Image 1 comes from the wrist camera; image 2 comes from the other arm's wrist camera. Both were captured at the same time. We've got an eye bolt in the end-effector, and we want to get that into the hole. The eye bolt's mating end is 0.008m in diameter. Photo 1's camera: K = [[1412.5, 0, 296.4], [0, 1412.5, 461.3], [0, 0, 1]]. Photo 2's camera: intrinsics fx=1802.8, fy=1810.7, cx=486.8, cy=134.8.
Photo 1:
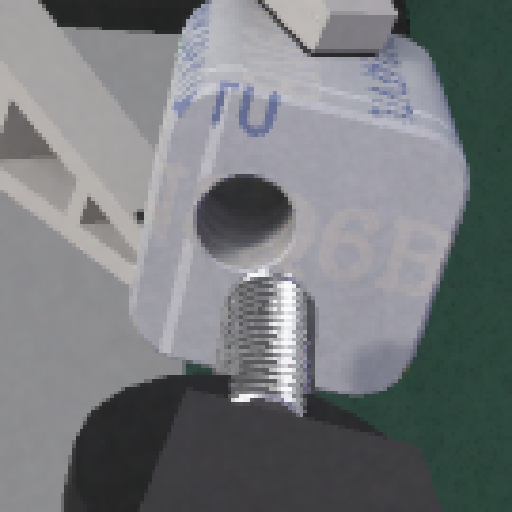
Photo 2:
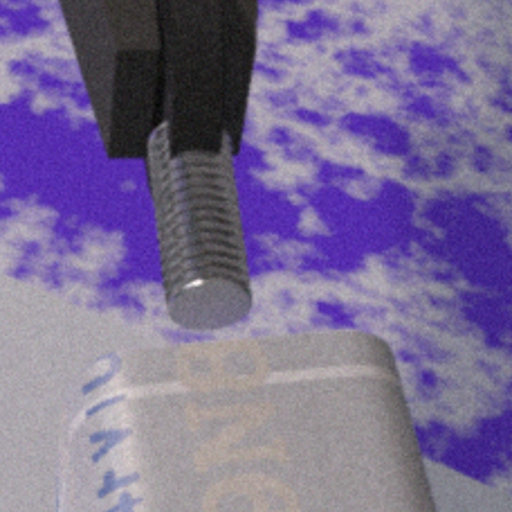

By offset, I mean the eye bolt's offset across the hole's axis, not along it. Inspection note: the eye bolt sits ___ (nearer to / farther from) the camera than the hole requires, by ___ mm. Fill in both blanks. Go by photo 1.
Farther from, 3 mm
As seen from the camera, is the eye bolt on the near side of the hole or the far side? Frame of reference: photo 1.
far
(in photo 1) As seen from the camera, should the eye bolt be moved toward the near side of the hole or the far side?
near
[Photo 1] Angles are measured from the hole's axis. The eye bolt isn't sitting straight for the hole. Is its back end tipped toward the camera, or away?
Away
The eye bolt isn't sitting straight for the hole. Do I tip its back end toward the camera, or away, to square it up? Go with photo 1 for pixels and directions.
Toward
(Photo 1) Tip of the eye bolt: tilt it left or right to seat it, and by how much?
Left by 3°
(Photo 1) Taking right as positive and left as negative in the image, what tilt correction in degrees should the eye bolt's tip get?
-3°
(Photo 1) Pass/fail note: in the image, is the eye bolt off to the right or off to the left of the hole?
Off to the right
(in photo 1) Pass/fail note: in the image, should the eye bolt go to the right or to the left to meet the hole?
To the left
